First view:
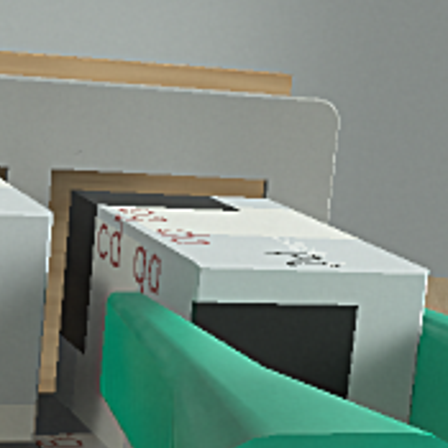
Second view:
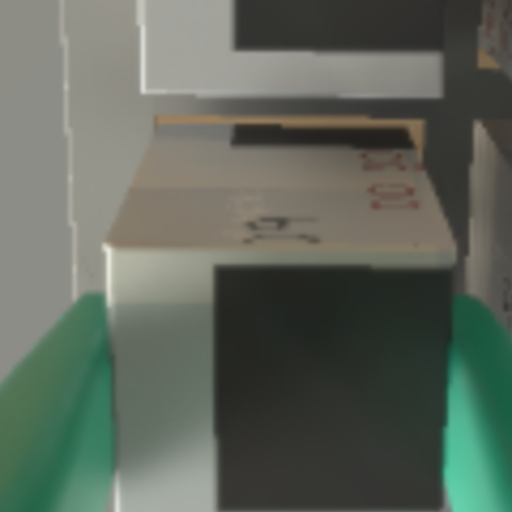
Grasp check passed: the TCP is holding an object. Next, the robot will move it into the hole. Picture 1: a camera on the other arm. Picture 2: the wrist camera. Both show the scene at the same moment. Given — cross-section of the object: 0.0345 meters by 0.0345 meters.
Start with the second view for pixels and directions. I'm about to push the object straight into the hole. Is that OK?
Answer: Yes. It's lined up and straight, so push it straight in.

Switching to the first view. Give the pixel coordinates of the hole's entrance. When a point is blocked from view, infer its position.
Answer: [152, 285]

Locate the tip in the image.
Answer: [161, 295]

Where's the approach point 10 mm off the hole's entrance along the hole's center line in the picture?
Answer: [171, 298]

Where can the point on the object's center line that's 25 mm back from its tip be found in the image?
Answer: [213, 329]

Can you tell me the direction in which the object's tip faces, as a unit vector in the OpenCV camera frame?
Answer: [-0.39, -0.23, 0.89]

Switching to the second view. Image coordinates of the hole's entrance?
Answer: [288, 247]

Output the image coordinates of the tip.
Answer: [282, 243]

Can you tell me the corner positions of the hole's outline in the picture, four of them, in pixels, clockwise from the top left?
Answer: [154, 115], [424, 119], [413, 369], [160, 368]

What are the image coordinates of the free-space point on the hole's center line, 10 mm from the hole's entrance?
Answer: [289, 267]

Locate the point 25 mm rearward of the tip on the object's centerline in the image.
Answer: [281, 298]

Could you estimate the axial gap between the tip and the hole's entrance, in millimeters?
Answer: 2.1

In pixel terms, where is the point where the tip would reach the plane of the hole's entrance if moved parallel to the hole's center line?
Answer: [282, 239]

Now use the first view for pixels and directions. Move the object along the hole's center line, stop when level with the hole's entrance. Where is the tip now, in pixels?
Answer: [157, 292]
